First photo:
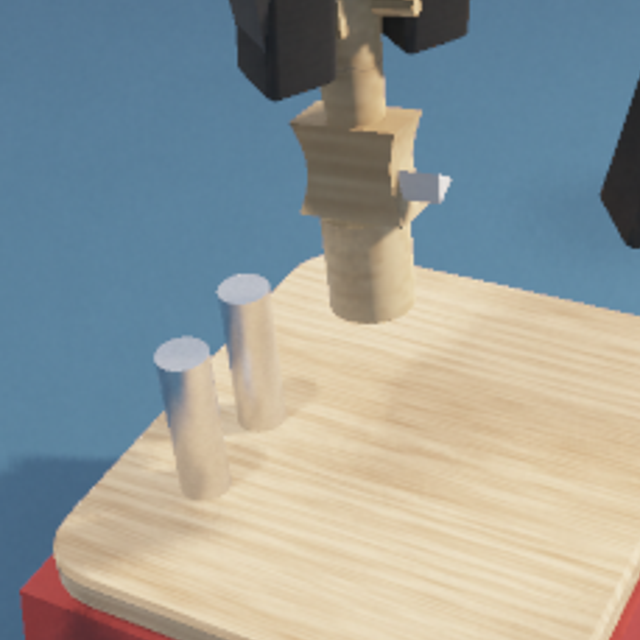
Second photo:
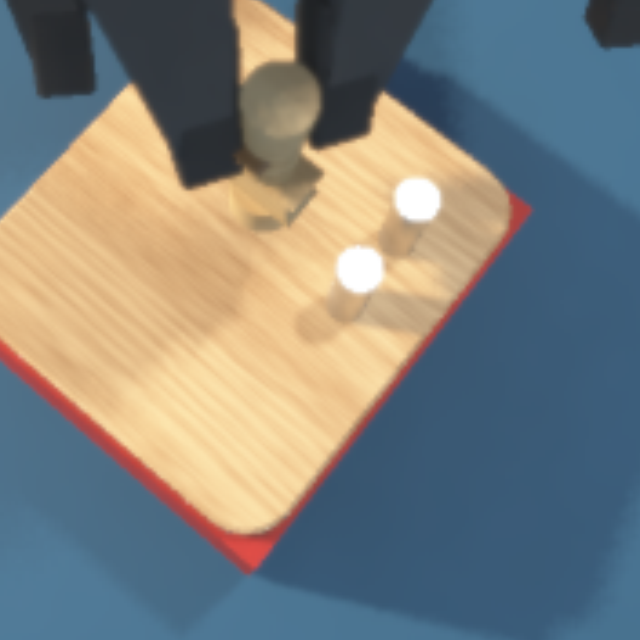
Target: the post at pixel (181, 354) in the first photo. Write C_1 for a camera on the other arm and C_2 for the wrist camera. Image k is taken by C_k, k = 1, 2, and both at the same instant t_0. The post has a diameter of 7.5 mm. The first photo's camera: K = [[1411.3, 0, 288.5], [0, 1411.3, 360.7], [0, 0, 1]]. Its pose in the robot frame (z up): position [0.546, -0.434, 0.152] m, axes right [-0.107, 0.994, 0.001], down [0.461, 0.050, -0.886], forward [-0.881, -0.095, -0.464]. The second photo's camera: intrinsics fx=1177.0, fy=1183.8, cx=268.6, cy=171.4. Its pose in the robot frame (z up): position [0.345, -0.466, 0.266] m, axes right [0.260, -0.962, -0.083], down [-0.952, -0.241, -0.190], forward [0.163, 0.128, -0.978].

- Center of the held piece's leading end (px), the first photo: (373, 303)
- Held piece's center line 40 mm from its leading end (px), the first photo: (345, 14)
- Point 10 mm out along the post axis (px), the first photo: (170, 293)
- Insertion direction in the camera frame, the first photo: [0.10, 0.78, 0.61]
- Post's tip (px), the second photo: (417, 199)
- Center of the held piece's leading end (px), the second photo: (263, 198)
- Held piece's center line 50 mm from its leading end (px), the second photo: (277, 117)
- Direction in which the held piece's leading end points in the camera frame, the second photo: [-0.04, 0.23, 0.97]
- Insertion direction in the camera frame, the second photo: [-0.05, 0.34, 0.94]
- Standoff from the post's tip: 2 mm
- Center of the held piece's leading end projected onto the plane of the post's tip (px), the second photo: (262, 201)
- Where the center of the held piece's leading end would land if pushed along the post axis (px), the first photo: (374, 314)

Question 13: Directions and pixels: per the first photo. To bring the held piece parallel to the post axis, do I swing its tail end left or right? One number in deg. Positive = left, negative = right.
0

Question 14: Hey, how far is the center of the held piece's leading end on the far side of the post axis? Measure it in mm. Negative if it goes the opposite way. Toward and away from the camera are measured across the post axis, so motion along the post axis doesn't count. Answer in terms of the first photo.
3

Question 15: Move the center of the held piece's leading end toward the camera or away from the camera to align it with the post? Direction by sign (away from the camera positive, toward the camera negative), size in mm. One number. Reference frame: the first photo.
-3

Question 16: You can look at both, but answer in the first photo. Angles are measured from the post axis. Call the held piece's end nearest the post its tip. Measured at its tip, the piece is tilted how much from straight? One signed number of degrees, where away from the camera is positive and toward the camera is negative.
-7°

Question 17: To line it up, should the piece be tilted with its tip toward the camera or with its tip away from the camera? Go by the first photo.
Tilt it 7° with its tip away from the camera.

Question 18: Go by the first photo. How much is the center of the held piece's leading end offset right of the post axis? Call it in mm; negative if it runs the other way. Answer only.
26

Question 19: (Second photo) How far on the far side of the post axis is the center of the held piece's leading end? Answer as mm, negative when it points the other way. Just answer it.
-9

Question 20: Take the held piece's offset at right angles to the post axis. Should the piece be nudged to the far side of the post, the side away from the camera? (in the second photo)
Yes
